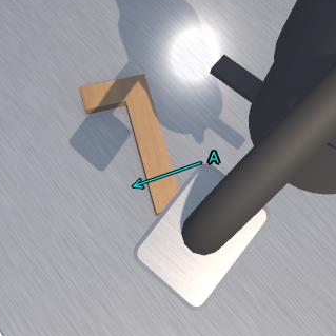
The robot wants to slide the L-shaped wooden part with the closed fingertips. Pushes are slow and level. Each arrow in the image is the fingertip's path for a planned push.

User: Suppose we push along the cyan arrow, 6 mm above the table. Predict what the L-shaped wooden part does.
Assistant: It slides, and turns clockwise by about 25° (seen from above).

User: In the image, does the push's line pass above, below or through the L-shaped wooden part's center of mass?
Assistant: Below it

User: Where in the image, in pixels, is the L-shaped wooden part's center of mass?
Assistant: (138, 130)

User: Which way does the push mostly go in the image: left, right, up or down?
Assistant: left
